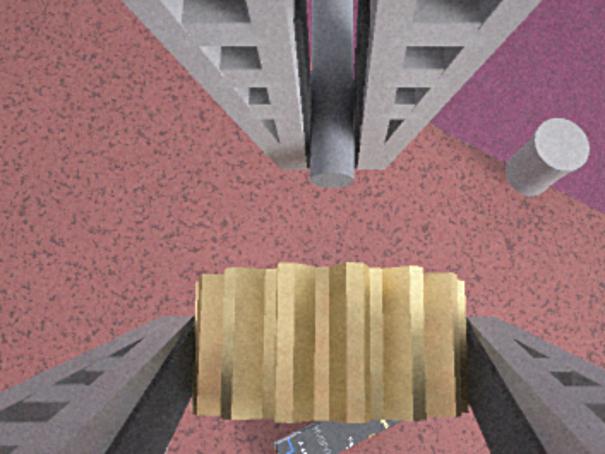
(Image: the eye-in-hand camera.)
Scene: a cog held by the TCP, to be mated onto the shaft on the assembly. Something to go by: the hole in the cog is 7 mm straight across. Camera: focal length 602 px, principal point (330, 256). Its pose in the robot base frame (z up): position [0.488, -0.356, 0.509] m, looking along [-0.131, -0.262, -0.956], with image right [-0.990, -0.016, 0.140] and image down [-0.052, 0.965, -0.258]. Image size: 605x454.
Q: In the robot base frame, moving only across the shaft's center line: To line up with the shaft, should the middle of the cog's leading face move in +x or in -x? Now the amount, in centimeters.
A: 0.02 cm +x

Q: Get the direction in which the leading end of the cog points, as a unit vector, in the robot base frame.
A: [0.03, -1.00, 0.08]

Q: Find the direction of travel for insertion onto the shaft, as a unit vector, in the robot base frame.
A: [0.02, -1.00, 0.04]

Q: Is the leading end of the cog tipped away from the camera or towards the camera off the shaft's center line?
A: Towards

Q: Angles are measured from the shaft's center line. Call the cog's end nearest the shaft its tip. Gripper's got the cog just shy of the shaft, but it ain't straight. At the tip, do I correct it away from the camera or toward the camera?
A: Away

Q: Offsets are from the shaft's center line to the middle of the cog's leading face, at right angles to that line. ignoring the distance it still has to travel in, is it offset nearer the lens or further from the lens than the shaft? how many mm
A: further from the lens, 3.5 mm

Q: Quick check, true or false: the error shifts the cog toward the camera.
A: False
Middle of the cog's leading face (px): (330, 284)
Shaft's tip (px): (332, 180)
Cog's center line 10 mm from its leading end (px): (329, 357)
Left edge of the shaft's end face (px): (310, 180)
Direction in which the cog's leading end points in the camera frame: [0.00, -0.98, 0.18]
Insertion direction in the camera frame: [0.00, -0.98, 0.22]

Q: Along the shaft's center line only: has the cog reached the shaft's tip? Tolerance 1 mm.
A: No
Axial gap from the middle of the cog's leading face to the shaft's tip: 1.39 cm
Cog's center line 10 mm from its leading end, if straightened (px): (329, 357)
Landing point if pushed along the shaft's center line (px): (330, 189)
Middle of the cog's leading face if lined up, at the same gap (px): (332, 279)
